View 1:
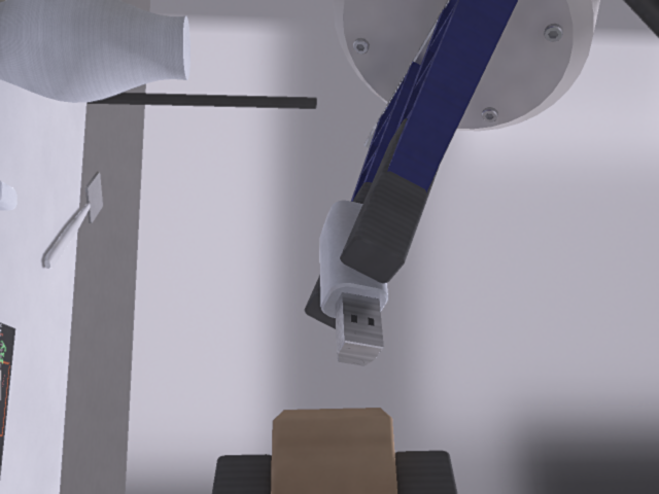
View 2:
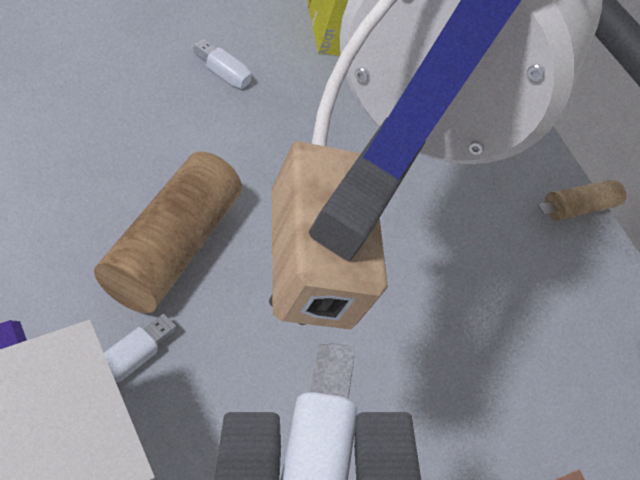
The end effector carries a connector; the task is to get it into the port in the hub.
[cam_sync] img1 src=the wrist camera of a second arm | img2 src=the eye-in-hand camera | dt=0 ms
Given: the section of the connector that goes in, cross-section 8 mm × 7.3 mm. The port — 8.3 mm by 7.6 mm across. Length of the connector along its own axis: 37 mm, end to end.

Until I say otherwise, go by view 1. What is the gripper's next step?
Tilt the connector's tail end 13 deg towards the camera, pivoting on its leading end. Twist it 19 deg clockwise, as seen from its tail end. Move the connector 0.0046 m left. Then push it straight in.

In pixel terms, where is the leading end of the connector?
[357, 355]

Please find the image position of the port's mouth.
[335, 422]

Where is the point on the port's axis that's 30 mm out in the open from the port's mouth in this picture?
[331, 276]

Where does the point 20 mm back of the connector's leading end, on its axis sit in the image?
[352, 274]

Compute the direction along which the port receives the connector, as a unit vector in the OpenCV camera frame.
[0.02, 0.87, -0.48]

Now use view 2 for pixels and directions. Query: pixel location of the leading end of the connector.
[336, 353]

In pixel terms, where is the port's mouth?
[326, 307]

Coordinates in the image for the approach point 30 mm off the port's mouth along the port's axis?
[334, 443]

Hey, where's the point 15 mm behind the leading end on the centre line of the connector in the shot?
[324, 422]

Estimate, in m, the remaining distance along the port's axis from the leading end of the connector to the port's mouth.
0.0130 m

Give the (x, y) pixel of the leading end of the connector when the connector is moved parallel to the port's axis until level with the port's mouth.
[333, 297]

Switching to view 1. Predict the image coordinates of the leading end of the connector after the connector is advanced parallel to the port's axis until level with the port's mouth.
[360, 422]

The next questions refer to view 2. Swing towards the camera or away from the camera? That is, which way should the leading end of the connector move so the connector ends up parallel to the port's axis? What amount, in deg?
4 deg towards

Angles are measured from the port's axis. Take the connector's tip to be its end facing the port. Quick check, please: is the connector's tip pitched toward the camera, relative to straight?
No

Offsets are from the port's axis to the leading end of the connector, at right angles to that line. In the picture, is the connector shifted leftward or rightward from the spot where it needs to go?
It's shifted rightward.

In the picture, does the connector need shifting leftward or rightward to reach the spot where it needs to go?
It needs shifting leftward.
